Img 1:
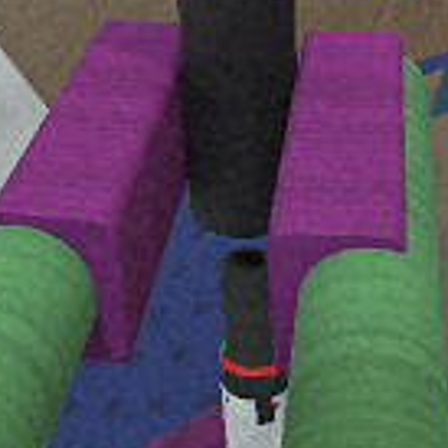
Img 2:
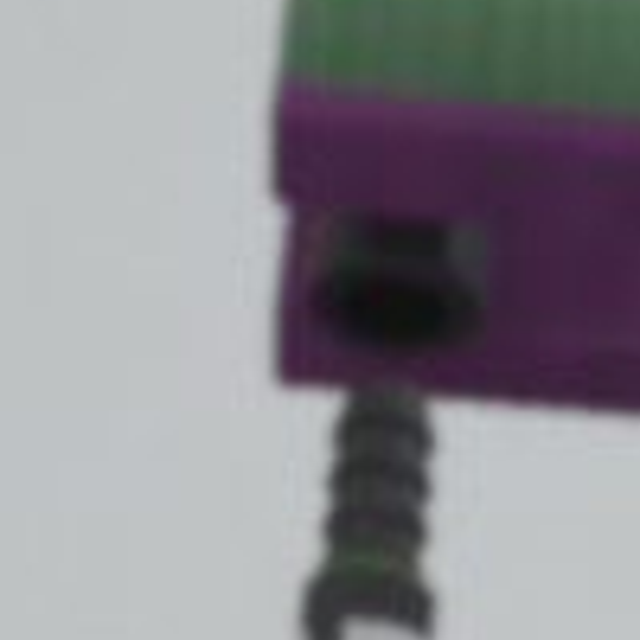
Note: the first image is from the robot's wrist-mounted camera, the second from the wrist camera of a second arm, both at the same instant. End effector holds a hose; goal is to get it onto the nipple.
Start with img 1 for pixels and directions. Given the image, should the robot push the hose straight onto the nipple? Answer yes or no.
Yes. It's lined up and straight, so push it straight on.
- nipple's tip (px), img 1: [248, 260]
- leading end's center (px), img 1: [245, 209]
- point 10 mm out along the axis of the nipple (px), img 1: [244, 178]
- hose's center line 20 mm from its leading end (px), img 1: [237, 26]
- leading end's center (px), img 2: [395, 311]
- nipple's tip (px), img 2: [386, 401]
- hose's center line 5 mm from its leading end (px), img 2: [401, 244]
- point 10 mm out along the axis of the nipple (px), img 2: [400, 262]
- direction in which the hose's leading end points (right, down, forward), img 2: [-0.03, 0.87, -0.48]
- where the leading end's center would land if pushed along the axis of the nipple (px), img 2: [386, 400]
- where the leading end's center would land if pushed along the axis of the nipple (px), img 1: [247, 260]
